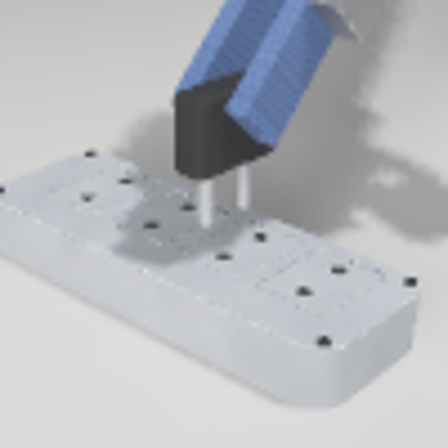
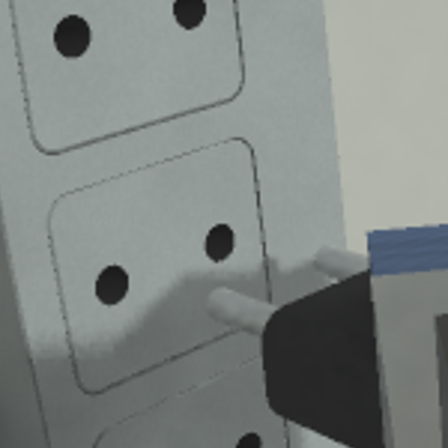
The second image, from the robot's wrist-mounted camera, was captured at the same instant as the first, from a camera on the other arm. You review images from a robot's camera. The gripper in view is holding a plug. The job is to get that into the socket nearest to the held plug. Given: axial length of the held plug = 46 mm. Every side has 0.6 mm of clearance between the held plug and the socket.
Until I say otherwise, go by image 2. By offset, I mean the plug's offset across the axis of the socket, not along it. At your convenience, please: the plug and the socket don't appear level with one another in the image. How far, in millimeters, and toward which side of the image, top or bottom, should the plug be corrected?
Toward the bottom, 1.8 mm

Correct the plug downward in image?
Yes

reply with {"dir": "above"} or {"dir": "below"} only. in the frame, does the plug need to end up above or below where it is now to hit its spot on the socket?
{"dir": "below"}

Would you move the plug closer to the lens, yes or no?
Yes

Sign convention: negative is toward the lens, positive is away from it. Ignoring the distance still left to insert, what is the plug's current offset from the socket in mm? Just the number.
6.9
